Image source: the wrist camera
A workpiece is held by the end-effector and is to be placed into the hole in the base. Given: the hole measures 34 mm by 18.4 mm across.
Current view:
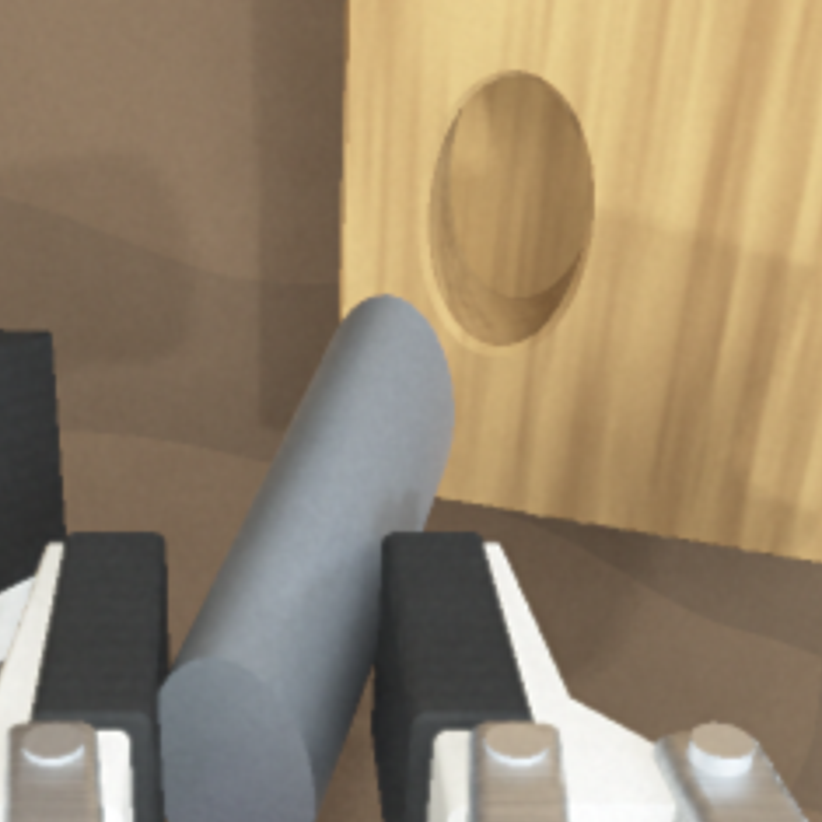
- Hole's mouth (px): (504, 223)
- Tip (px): (386, 414)
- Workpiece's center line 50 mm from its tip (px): (246, 745)
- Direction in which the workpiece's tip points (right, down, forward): [0.31, -0.68, 0.67]
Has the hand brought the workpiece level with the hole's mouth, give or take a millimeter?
No
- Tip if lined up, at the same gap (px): (455, 334)
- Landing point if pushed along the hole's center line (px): (439, 299)
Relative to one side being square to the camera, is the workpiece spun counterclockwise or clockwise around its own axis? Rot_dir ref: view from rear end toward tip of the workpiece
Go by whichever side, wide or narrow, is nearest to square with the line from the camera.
Counterclockwise
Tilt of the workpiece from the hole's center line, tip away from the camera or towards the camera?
Towards
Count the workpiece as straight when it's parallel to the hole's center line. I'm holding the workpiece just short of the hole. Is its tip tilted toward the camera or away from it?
Toward the camera.
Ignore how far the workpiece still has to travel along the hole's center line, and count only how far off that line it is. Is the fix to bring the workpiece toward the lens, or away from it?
Toward the lens, 12.7 mm.
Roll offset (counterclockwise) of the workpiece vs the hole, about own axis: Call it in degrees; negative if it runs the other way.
0
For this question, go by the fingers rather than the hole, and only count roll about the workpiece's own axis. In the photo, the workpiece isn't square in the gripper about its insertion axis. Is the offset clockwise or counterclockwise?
Counterclockwise
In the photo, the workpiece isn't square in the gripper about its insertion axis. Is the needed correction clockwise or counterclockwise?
Clockwise
